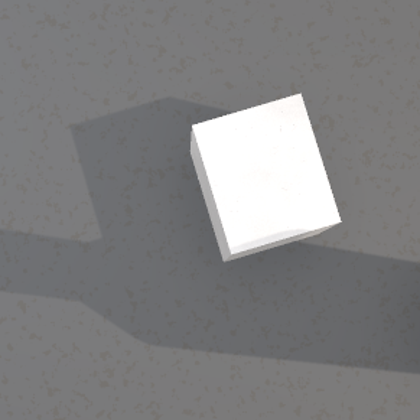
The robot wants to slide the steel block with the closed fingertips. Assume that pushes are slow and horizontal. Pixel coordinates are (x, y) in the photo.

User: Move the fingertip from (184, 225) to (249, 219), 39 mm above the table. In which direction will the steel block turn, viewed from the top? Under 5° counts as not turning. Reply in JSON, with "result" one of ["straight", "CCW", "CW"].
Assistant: {"result": "CCW"}
